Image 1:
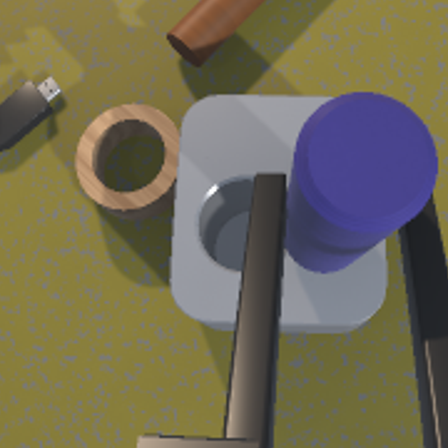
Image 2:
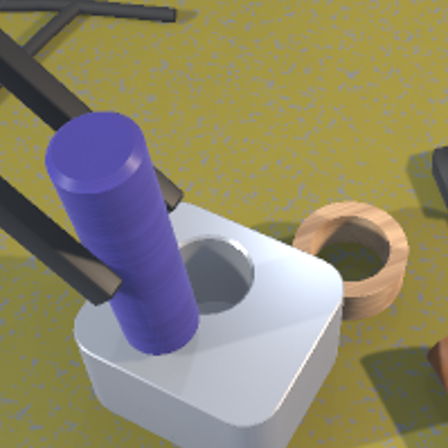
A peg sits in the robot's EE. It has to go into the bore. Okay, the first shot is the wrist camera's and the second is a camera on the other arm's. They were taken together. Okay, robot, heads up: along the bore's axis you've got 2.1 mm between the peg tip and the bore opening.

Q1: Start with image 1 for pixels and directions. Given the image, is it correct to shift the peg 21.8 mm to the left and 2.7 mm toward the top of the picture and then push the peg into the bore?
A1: Not yet. Swing the peg's rear end 3.1° to the left and 3.9° toward the top of the picture, pivoting on its tip. Then make that move, and slide it straight in.
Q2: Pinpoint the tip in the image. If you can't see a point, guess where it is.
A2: (323, 232)
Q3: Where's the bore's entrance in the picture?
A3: (244, 224)
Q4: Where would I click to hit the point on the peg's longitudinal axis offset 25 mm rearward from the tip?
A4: (332, 217)
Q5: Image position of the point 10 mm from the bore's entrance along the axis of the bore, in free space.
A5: (241, 215)
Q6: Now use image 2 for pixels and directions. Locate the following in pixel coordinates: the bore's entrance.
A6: (207, 273)
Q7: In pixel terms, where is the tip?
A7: (162, 323)
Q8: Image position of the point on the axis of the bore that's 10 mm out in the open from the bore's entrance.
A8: (205, 255)
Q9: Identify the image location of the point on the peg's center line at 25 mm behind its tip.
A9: (144, 278)
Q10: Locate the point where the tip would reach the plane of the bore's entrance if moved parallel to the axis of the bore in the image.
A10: (162, 327)
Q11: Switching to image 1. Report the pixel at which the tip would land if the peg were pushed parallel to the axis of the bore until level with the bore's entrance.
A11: (323, 234)
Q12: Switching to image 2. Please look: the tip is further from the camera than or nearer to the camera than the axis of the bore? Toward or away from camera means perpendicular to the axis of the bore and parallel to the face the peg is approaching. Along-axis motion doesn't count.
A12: Nearer
